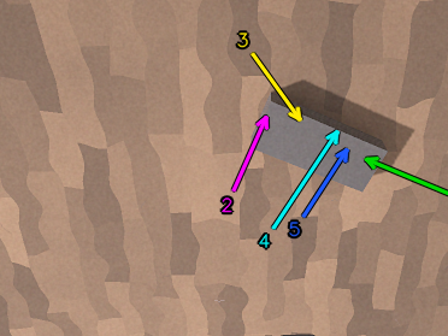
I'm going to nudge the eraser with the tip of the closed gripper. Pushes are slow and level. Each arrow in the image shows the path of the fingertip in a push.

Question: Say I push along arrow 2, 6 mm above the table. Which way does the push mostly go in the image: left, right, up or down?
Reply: up

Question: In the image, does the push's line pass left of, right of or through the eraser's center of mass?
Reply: Left of it

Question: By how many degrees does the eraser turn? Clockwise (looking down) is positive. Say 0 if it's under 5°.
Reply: 36
